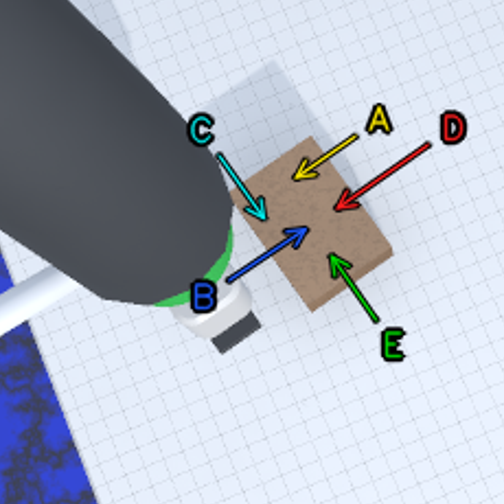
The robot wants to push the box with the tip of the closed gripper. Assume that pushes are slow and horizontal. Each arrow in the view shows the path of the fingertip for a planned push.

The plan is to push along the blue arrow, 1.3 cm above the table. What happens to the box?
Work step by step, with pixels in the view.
The push goes from (228, 280) to (305, 229).
In the view, it goes mostly right.
The center of mass is at (311, 224).
The push's line passes through the center of mass.
Pushing right, through the center of mass, slides it with almost no turn.
Answer: It slides along with almost no turn.
